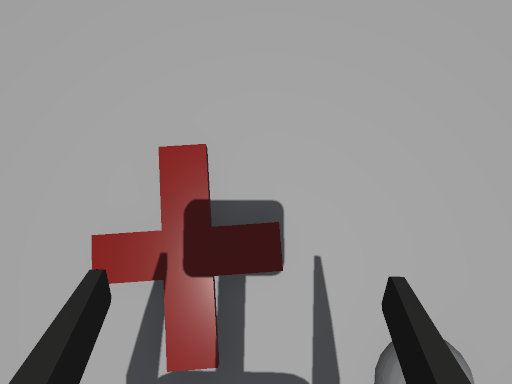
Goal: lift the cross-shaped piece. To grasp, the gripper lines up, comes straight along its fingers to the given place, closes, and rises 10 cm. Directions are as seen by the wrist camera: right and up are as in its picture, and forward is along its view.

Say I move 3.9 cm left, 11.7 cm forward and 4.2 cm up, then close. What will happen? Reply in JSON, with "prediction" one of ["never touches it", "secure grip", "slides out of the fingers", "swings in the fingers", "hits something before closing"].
{"prediction": "secure grip"}
